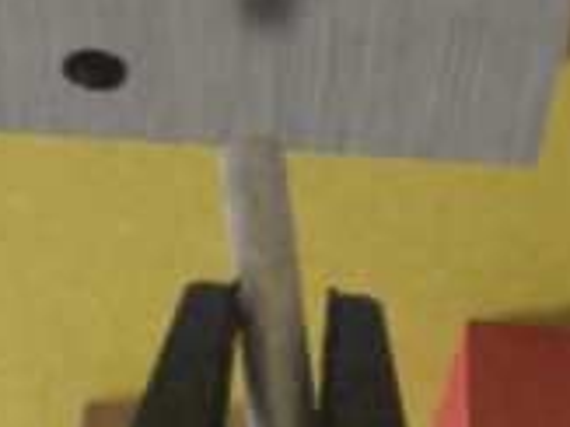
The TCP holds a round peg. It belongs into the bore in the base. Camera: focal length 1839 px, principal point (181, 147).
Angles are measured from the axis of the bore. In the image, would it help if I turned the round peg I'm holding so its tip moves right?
Yes
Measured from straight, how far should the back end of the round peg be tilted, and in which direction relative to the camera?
4.5°, toward the camera
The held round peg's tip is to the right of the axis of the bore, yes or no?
Yes
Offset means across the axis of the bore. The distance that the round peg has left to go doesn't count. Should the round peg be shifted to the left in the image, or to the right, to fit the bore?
It should be shifted to the left.
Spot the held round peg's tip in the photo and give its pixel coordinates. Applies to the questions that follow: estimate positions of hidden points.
(252, 152)
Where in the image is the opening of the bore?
(94, 70)
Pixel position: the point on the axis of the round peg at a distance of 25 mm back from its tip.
(280, 396)
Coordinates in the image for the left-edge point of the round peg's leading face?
(220, 153)
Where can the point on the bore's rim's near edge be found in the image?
(96, 49)
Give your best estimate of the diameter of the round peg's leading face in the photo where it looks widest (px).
65 px
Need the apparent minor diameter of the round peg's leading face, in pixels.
32 px
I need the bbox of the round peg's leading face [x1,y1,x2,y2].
[220, 135, 284, 168]
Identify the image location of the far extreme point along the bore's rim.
(93, 91)
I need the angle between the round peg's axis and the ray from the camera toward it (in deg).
59.9°
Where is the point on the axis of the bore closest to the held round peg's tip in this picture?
(84, 142)
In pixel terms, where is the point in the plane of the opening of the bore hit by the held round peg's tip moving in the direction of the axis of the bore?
(258, 79)
